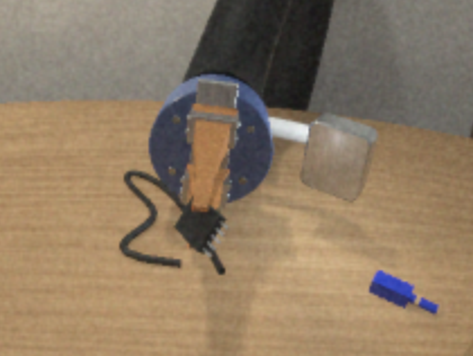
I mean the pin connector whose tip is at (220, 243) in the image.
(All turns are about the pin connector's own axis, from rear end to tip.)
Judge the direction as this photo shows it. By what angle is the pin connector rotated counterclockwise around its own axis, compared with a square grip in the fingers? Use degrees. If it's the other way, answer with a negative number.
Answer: -30

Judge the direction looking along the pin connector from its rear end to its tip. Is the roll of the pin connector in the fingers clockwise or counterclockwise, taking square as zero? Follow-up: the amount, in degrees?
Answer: counterclockwise, 30°

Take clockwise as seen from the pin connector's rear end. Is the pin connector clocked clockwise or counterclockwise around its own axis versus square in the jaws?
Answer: counterclockwise
